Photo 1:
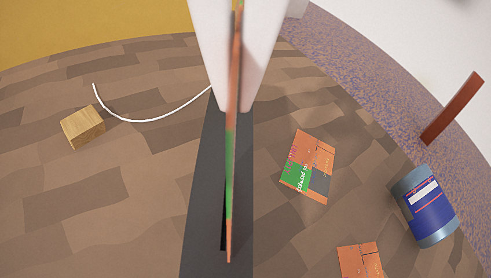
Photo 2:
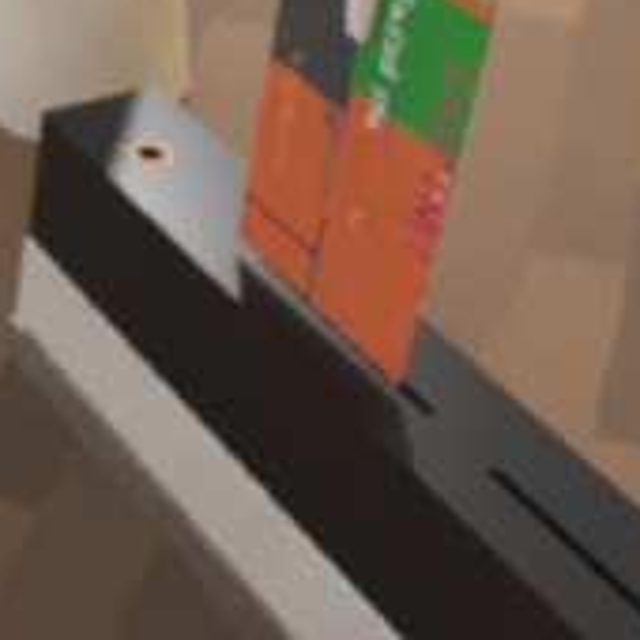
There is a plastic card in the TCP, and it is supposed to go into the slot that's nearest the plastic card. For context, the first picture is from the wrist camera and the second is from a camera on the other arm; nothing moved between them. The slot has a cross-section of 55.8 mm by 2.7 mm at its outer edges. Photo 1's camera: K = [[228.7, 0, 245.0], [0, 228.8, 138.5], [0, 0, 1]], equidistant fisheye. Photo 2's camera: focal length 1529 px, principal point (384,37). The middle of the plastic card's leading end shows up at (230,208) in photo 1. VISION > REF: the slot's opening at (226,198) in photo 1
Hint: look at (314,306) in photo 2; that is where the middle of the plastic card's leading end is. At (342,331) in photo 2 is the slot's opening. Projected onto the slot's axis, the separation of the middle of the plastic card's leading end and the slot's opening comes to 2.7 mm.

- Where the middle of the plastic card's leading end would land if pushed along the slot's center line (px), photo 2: (312,316)

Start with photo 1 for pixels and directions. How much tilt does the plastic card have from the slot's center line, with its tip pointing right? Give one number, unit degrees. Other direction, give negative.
-1

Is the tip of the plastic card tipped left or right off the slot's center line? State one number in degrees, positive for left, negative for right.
1

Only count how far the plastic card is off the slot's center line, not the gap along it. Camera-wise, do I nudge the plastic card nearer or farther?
farther

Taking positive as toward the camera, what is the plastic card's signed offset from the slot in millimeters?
+7.1 mm

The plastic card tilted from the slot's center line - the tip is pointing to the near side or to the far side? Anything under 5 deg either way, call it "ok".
ok
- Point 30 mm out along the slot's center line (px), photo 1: (225,165)
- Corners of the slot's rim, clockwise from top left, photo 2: (258,259), (268,256), (436,411), (426,415)
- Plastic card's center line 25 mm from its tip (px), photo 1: (231,182)

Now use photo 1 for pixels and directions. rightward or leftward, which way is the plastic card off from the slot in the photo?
rightward

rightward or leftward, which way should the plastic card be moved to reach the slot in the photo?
leftward

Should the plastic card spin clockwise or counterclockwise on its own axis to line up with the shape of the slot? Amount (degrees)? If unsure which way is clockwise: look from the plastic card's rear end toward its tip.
Clockwise, 1 deg
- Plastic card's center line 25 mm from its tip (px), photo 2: (335,209)
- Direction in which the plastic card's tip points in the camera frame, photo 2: [-0.19, 0.86, 0.46]
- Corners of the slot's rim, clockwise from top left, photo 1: (227,155), (231,155), (225,251), (219,250)
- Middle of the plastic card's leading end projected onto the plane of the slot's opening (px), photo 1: (230,210)
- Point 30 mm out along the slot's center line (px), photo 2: (370,214)
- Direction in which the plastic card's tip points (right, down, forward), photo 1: [-0.06, 0.67, 0.74]

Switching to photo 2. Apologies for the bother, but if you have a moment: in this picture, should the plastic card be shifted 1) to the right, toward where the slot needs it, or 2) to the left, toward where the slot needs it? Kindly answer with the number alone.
1

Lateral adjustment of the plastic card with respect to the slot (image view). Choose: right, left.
Right
